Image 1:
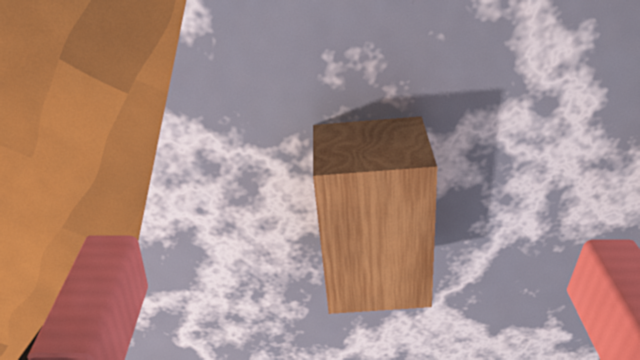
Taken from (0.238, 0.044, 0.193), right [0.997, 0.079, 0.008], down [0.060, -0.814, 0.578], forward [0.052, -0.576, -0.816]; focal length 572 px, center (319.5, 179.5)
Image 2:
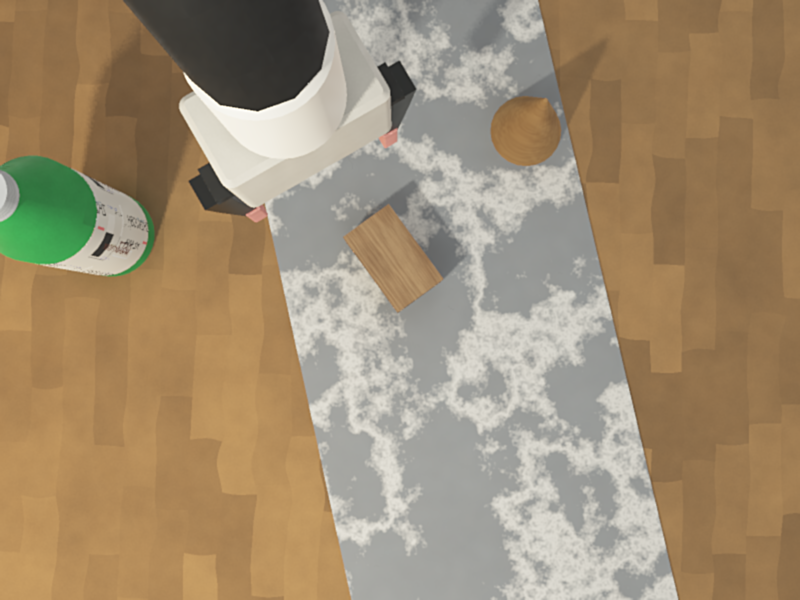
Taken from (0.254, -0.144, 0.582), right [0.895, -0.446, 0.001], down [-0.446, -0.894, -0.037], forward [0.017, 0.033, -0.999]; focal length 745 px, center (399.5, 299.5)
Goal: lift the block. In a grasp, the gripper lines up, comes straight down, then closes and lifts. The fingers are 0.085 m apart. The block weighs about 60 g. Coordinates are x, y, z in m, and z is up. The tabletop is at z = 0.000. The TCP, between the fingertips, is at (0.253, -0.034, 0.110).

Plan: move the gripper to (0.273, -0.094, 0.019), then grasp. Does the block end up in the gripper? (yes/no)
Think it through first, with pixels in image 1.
Open fingertips: (267, 214) and (485, 216)
Their height above the table: 0.019 m
Way in: clear.
The fingers overlap it by 0.015 m from their tips.
Width at the pads: 0.042 m
Once gripped, the pads press on it about 5° from head-on.
Weight: about 60 g
Center of mass: (373, 217), 0.003 m horizontally from the middle of where it's gripped
The pads can hold that.
Answer: yes

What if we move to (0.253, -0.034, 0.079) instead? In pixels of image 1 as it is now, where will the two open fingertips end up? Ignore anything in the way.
(175, 171) and (526, 175)

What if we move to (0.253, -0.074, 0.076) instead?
(187, 283) and (482, 285)
